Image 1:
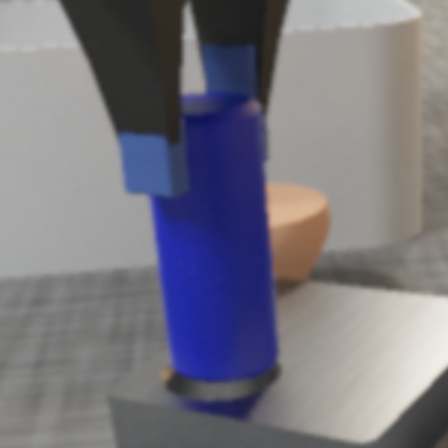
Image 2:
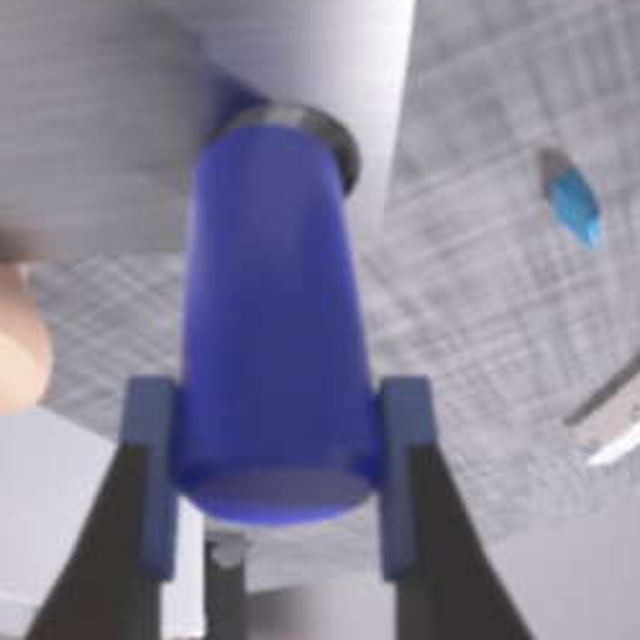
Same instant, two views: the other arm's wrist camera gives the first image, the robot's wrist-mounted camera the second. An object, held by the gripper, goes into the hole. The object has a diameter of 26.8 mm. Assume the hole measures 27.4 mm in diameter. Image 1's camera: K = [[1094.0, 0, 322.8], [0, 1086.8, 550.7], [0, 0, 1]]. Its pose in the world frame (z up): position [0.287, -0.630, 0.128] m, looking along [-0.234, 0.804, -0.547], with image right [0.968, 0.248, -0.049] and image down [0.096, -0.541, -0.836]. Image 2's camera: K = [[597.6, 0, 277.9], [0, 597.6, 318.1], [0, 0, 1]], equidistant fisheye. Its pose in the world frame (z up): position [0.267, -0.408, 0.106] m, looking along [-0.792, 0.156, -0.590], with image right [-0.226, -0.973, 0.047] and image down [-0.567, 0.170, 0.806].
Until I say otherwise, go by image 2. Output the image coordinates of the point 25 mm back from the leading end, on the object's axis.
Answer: [270, 278]

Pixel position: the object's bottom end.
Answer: [265, 175]

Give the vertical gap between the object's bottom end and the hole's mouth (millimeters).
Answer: 1.3 mm

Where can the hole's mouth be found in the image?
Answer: [281, 170]

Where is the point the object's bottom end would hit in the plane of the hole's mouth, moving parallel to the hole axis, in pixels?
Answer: [265, 171]

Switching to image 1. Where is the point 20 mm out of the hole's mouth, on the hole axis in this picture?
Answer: [212, 295]

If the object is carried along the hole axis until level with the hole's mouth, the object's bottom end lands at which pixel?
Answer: [226, 368]

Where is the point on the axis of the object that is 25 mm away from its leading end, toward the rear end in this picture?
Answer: [215, 265]

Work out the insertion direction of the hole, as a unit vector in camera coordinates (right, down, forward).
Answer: [0.05, 0.84, 0.55]

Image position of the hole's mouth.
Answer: [220, 373]

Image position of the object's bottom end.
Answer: [226, 363]

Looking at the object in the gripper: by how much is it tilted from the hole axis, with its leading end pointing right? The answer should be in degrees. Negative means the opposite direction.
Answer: 0
